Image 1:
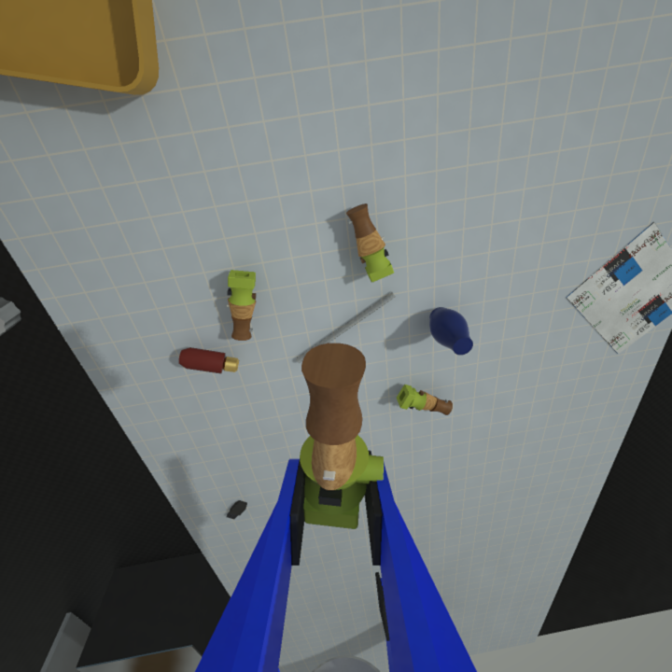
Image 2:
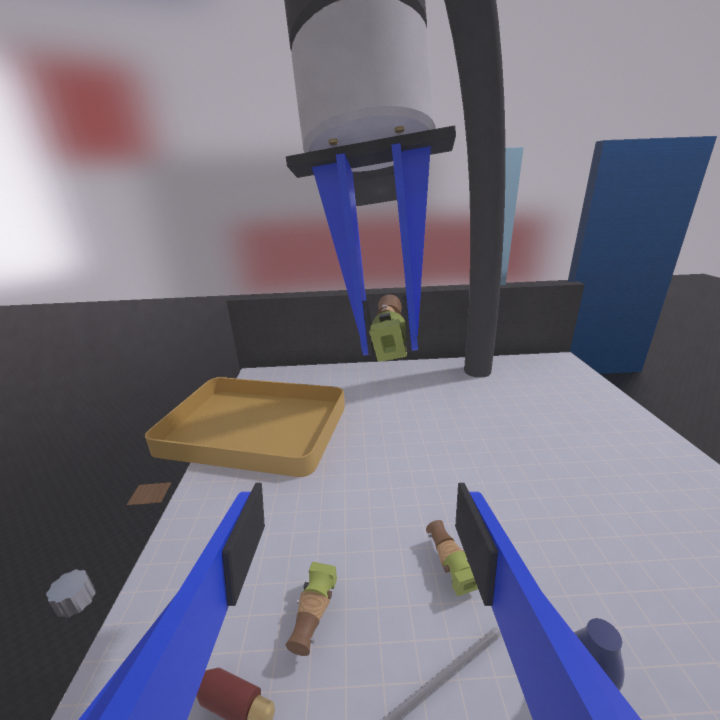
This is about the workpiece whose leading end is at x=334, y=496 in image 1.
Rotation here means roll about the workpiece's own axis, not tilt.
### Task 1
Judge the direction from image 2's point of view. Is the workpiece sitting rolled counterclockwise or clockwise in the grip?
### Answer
Counterclockwise
